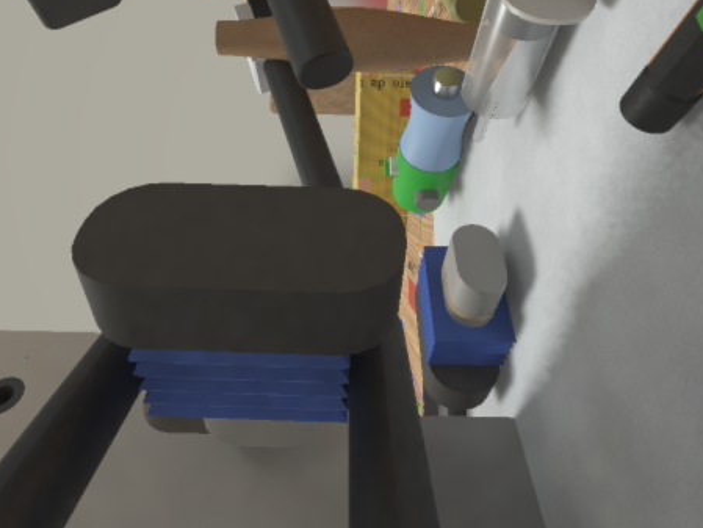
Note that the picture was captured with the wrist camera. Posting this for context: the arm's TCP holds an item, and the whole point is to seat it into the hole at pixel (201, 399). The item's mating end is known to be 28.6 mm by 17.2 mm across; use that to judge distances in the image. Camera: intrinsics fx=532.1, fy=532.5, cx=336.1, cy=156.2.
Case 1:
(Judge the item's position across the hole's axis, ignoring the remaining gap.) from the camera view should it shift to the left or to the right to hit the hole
to the left

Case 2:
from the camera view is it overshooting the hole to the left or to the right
to the right

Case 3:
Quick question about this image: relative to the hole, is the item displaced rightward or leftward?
It's displaced rightward.

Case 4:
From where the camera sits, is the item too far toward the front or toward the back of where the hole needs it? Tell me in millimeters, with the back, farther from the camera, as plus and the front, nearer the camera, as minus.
-12 mm

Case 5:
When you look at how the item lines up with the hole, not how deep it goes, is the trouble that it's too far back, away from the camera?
No

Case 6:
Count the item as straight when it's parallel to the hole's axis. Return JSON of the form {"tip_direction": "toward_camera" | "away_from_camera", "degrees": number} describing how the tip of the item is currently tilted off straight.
{"tip_direction": "away_from_camera", "degrees": 2}

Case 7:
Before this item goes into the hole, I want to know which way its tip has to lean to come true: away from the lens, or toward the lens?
Toward the lens

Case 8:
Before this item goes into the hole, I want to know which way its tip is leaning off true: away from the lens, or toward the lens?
Away from the lens
